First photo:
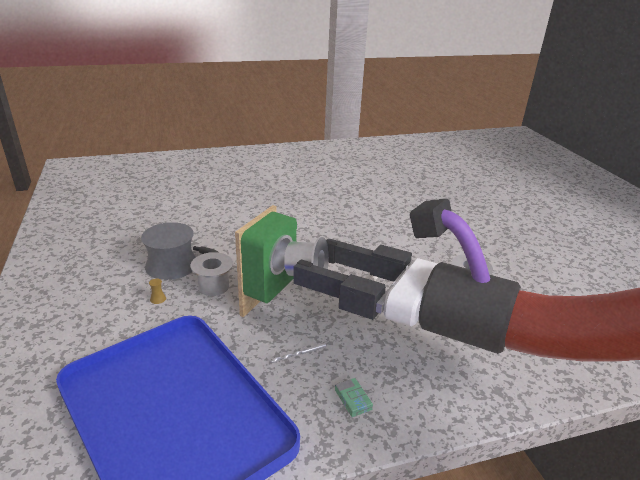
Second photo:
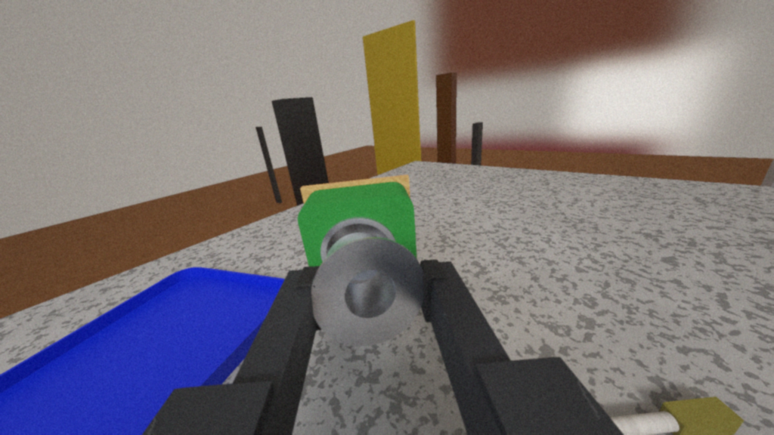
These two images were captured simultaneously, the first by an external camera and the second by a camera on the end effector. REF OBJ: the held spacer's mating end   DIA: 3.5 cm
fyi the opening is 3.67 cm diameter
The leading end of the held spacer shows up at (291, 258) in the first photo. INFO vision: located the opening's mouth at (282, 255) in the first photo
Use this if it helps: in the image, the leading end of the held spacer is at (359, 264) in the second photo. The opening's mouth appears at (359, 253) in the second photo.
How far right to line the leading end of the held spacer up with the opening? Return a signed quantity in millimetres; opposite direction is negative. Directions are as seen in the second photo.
0
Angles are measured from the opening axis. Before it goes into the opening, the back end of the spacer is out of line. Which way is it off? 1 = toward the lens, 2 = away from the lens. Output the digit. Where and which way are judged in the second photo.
1
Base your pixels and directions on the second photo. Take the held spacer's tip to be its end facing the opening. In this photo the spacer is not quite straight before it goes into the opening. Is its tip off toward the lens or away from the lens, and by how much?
Away from the lens, 11.6°
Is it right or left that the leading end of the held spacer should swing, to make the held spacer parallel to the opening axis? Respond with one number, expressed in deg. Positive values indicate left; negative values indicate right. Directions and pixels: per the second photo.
-9.1
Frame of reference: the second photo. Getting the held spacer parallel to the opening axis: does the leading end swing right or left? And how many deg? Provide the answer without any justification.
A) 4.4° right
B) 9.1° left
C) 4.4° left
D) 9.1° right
D
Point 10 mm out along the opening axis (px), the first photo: (290, 257)
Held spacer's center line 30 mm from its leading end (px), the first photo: (318, 260)
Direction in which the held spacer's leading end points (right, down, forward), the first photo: [-0.94, -0.05, 0.33]
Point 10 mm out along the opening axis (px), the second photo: (359, 263)
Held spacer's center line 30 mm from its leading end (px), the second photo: (369, 291)
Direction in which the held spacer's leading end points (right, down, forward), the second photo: [-0.25, -0.20, 0.95]
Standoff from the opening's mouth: 11 mm
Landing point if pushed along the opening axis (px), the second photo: (359, 253)
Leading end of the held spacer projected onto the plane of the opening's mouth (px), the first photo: (281, 255)
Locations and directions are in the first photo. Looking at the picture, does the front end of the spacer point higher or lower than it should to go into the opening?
lower
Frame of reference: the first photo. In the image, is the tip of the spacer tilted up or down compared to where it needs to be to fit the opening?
down
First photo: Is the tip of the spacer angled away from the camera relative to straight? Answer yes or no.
no
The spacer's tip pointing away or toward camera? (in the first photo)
toward
